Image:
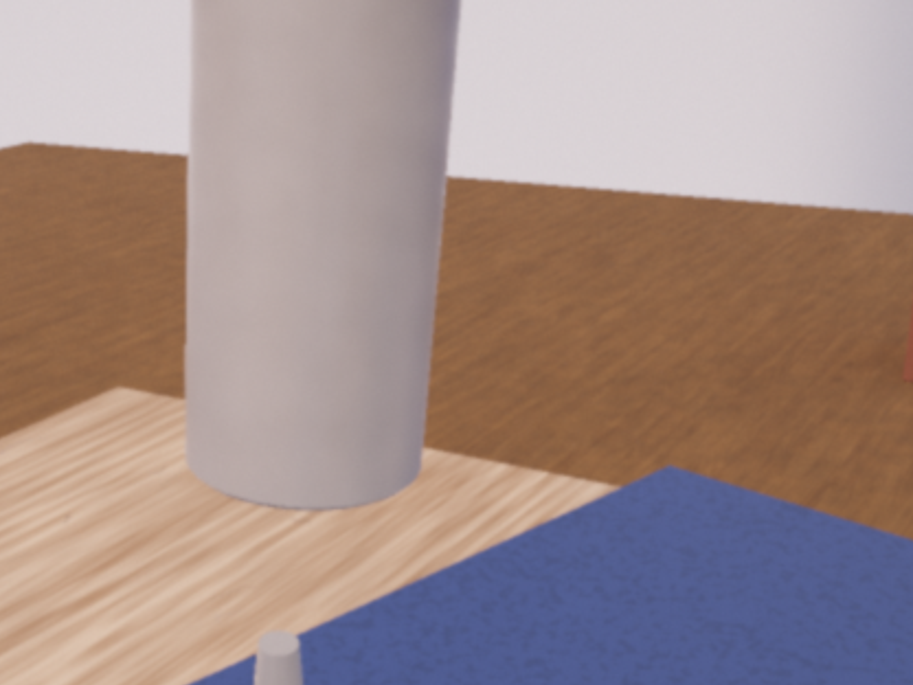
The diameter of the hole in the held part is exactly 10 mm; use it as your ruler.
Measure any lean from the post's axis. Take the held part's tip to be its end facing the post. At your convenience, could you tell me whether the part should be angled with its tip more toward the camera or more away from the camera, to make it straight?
Away
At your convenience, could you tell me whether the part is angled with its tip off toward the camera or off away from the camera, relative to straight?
Toward
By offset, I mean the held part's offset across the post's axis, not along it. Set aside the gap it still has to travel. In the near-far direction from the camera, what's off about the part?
It's too far from the camera.
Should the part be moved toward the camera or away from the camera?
toward the camera
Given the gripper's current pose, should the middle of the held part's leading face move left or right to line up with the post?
left
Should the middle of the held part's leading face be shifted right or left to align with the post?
left
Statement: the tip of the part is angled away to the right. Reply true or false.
false
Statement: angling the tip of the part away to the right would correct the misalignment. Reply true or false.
true
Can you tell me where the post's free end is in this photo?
(278, 643)
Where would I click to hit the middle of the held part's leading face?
(302, 461)
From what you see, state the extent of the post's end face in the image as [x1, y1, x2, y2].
[258, 630, 299, 655]
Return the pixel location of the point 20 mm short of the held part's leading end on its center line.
(319, 113)
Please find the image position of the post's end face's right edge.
(299, 643)
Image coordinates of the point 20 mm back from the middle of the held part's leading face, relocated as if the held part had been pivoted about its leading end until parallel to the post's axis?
(306, 124)
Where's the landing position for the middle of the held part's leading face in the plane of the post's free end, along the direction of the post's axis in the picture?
(300, 637)
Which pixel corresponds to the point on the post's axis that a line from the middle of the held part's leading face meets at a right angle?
(278, 466)
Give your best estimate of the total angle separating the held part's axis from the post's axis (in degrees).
7 deg
